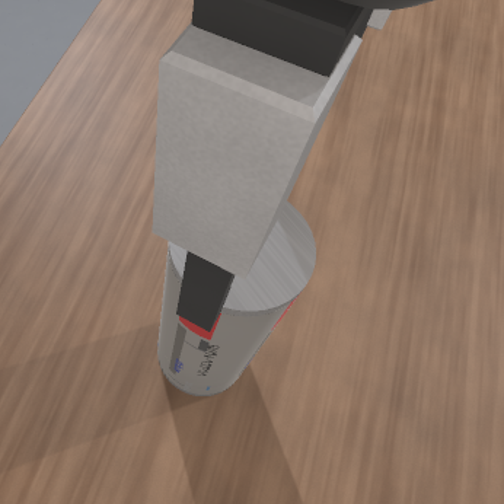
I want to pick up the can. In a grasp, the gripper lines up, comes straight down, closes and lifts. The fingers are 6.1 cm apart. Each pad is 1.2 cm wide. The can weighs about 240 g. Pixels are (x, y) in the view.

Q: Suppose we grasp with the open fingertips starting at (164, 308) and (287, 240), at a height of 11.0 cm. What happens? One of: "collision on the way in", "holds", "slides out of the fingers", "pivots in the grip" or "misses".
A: holds
